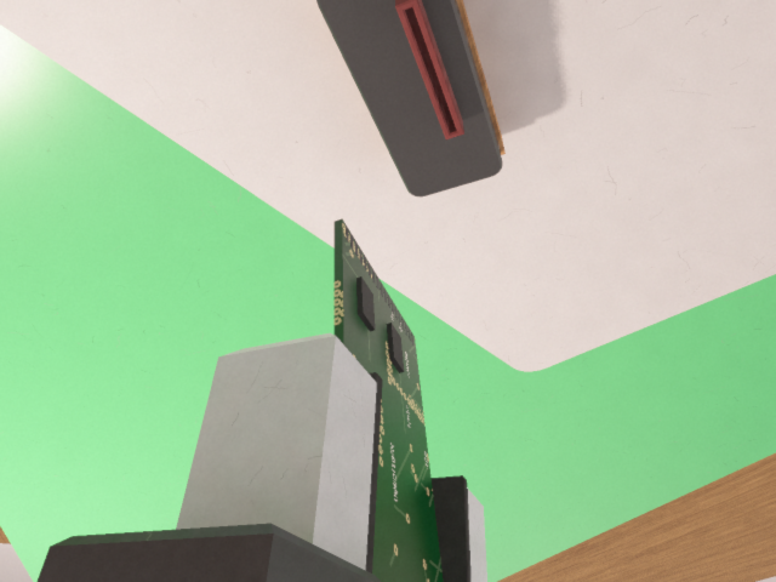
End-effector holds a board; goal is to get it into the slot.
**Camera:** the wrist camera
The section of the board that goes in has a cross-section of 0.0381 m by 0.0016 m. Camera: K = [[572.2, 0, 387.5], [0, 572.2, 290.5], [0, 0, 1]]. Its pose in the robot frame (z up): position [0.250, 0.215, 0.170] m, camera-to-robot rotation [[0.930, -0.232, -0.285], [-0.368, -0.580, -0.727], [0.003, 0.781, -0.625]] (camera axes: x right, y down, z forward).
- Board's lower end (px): x=379, y=284
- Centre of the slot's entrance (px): x=433, y=76
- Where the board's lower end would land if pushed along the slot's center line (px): x=380, y=93
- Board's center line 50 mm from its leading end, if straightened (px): x=376, y=550
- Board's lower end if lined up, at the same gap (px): x=451, y=268

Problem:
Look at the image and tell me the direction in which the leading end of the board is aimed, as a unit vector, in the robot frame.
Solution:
[-0.07, -0.03, -1.00]

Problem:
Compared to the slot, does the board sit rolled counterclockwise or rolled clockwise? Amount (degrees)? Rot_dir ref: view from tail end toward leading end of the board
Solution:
0.0 degrees

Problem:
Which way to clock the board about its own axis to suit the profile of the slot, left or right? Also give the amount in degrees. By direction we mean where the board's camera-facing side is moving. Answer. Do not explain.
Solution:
0.0 degrees

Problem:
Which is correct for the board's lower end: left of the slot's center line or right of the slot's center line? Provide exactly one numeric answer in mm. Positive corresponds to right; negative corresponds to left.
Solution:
-14

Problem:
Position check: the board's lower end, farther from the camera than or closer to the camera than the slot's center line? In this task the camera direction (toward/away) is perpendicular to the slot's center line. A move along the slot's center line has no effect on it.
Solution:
Farther

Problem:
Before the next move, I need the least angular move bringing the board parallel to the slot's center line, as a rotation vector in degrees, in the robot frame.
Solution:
[2, -4, 0]

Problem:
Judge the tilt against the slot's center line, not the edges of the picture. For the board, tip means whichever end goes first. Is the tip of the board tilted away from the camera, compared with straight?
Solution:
Yes

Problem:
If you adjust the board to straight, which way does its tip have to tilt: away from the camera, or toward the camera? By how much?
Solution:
Toward the camera, 3.0 degrees

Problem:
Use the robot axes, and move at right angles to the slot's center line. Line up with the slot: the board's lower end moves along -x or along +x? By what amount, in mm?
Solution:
+x, 15 mm
